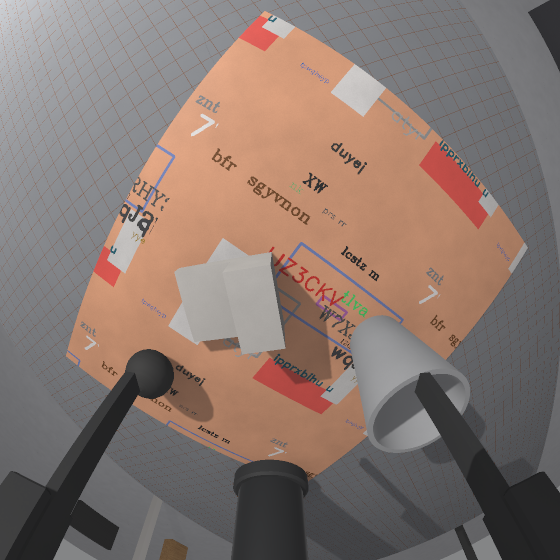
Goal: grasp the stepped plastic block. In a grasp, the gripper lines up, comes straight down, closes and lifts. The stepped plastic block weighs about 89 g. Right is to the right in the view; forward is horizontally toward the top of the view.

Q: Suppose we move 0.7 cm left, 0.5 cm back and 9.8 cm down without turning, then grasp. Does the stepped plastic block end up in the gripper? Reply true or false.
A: true

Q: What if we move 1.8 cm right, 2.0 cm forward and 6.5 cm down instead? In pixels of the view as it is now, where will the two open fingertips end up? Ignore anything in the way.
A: (210, 283) and (403, 284)

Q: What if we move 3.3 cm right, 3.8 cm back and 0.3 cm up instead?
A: (227, 457) and (455, 437)

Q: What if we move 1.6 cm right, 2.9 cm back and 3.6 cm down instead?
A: (203, 386) and (404, 382)

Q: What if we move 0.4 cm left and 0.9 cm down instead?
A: (137, 368) and (398, 370)
